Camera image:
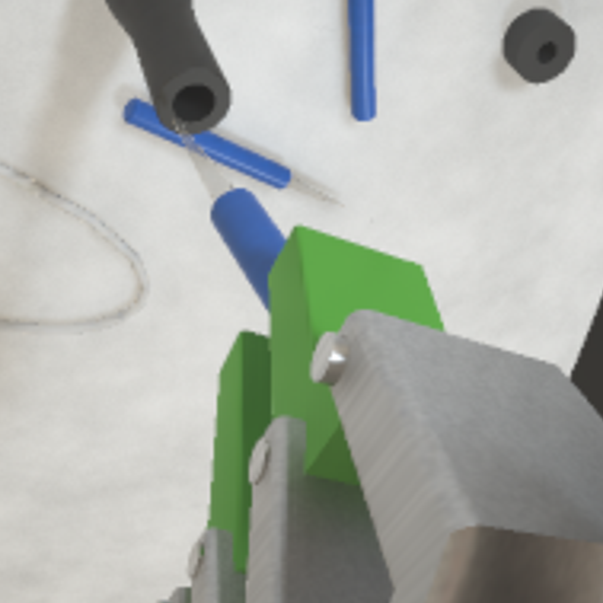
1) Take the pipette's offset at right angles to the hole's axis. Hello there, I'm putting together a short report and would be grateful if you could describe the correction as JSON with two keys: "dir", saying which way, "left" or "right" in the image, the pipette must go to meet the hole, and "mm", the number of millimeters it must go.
{"dir": "right", "mm": 4.7}
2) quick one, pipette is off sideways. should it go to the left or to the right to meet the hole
to the right
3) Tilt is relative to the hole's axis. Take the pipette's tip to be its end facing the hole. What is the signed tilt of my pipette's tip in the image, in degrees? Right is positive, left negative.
-8°
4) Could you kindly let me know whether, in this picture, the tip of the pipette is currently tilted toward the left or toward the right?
The tip is tilted toward the left.
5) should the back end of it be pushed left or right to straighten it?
left
